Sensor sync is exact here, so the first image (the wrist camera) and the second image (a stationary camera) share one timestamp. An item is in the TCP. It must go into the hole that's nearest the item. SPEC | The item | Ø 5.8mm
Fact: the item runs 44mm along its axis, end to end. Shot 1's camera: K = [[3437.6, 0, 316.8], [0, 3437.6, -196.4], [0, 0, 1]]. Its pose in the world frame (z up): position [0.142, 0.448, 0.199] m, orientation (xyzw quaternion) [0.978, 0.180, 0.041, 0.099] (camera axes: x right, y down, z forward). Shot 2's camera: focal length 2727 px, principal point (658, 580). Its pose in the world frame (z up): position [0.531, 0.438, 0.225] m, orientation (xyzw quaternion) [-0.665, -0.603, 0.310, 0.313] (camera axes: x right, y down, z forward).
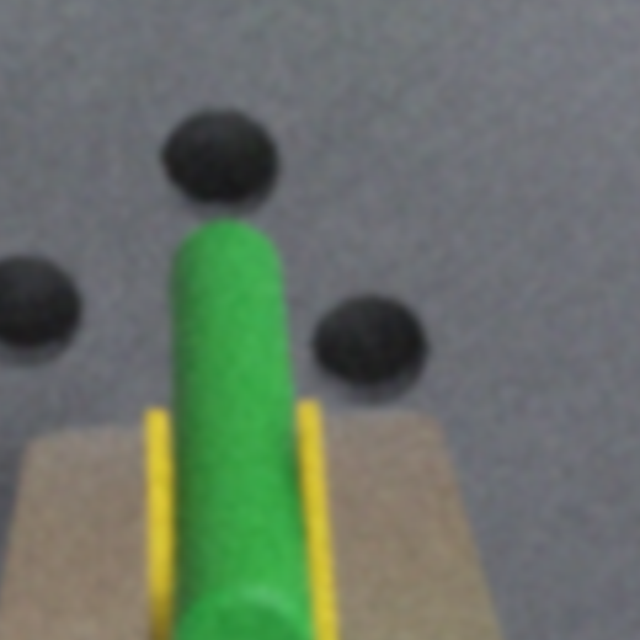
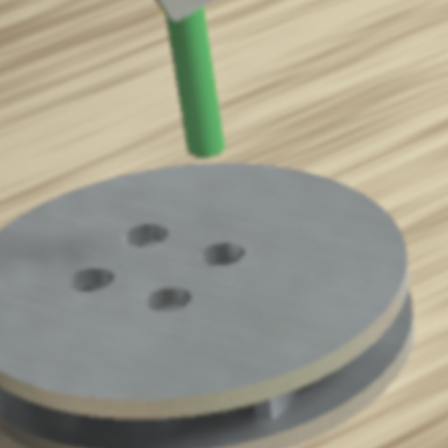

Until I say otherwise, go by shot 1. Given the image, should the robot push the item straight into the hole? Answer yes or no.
Yes. It's lined up and straight, so guide it straight in.
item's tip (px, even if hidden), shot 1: (224, 272)
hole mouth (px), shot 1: (219, 166)
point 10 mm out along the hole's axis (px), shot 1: (222, 223)
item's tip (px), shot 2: (206, 150)
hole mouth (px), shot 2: (222, 254)
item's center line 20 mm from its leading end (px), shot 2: (187, 27)
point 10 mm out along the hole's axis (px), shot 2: (213, 196)
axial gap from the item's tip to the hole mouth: 17.8 mm
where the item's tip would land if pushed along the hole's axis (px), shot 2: (222, 254)
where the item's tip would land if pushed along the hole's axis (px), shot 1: (219, 164)
